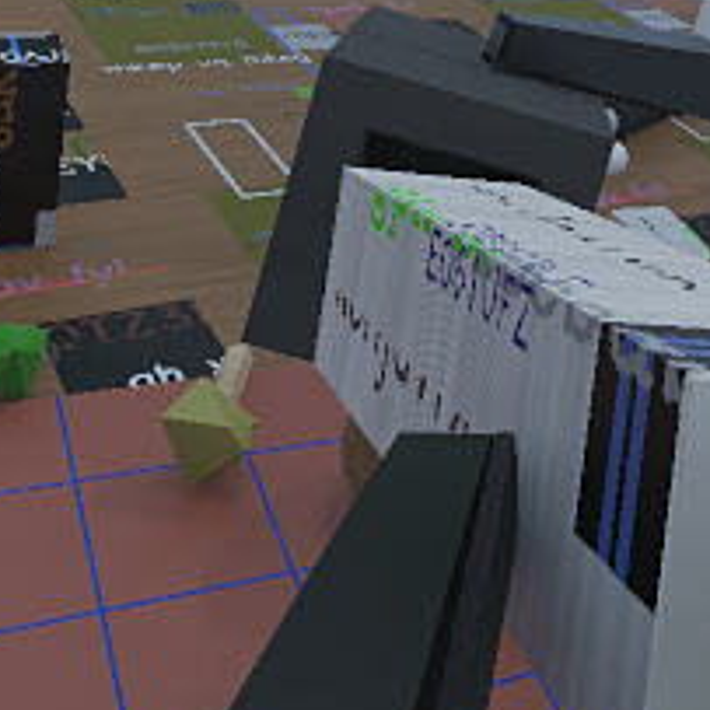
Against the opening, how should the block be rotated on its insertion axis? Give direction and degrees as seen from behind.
Clockwise 7°
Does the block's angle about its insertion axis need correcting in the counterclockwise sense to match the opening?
No.
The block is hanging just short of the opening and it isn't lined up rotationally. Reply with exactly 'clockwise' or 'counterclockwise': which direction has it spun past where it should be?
counterclockwise
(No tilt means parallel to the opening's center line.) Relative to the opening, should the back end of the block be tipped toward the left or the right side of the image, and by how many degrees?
Toward the left side, 18 degrees
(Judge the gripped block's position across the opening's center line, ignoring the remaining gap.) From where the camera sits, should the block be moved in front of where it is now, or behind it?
behind
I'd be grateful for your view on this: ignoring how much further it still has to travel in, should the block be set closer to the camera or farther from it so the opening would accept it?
farther
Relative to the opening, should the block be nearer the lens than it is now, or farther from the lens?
Farther
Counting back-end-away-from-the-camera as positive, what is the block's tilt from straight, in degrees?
-11 degrees
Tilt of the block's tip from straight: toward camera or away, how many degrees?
Away, 11°
